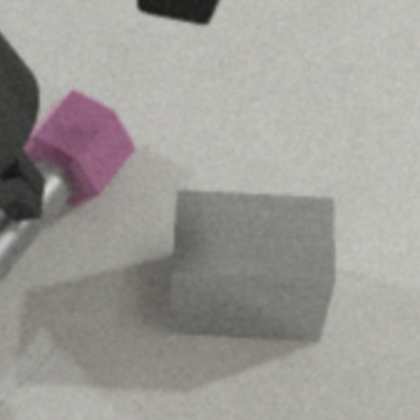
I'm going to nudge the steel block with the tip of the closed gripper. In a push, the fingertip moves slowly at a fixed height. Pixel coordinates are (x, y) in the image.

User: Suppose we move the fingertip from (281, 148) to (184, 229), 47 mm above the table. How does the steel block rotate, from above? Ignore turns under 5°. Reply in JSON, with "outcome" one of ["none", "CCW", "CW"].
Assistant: {"outcome": "CCW"}
